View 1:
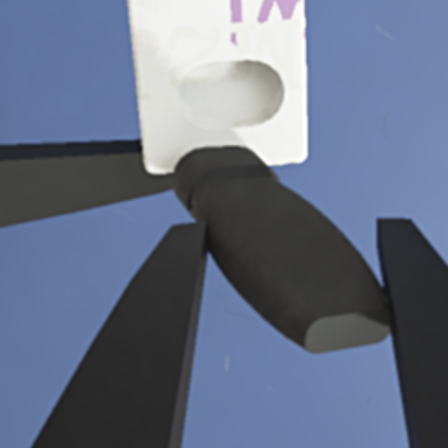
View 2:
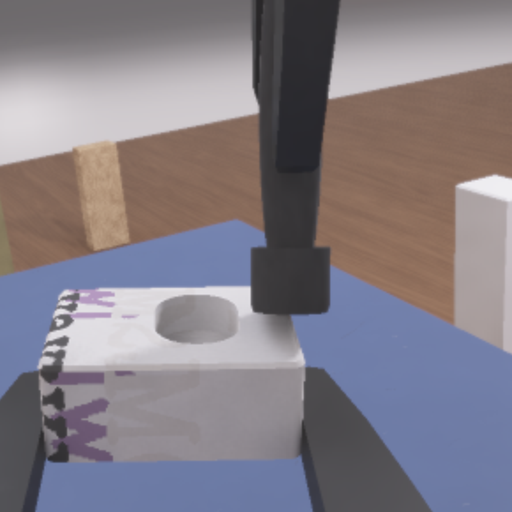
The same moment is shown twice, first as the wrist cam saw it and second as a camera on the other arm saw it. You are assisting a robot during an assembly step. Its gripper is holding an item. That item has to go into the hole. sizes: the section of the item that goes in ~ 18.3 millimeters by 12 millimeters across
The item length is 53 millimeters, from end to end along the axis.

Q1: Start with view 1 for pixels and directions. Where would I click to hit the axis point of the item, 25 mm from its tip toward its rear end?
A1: [269, 236]
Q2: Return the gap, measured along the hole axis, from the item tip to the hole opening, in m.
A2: 0.003
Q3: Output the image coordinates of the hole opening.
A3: [232, 94]
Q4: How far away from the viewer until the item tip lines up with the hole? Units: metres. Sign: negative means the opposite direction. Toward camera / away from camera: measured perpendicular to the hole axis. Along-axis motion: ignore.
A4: -0.014
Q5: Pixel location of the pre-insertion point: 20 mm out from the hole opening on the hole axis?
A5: [239, 140]
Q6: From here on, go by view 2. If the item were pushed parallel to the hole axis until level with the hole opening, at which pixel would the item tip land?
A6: [290, 326]
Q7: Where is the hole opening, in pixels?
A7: [196, 317]
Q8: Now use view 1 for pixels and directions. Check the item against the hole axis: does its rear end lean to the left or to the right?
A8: right
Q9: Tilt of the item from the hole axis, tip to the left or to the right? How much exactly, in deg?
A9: 18° left
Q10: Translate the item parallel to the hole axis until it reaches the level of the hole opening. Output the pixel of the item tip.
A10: [215, 166]
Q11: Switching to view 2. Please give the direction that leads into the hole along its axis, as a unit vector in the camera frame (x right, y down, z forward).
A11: [0.02, 0.92, 0.40]
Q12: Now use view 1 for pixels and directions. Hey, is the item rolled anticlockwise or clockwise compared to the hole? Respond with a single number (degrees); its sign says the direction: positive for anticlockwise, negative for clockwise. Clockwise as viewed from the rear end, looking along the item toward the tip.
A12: -10
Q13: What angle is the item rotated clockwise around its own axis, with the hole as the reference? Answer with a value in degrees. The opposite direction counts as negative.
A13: 10
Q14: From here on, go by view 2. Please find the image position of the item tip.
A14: [290, 309]
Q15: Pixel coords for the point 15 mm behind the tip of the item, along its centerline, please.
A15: [291, 212]
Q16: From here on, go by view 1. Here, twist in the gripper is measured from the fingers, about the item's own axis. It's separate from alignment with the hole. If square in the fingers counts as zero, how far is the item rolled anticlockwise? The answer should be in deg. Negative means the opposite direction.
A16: -10
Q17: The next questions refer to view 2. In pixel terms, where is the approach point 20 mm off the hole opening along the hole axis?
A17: [195, 197]
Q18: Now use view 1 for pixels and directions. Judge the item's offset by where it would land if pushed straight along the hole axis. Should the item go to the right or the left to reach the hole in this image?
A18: The right
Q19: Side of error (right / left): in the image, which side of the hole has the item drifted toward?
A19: Left
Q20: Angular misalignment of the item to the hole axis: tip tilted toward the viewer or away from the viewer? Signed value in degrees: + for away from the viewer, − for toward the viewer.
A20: -2
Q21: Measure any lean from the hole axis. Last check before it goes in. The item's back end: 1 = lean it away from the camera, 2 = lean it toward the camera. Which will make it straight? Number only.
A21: 2
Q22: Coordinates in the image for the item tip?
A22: [216, 173]
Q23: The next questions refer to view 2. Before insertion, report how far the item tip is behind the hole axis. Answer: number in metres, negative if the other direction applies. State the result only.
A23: -0.003
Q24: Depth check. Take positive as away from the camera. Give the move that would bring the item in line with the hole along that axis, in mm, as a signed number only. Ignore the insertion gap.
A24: +3
